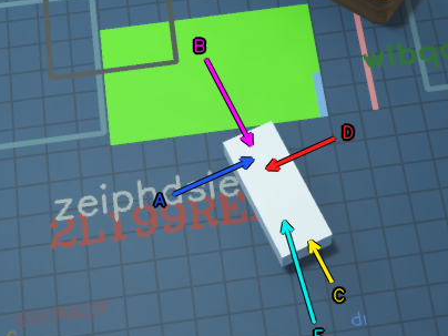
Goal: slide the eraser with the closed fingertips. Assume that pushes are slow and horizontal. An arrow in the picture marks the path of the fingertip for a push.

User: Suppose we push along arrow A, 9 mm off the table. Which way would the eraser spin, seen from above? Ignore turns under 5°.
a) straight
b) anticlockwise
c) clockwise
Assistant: c
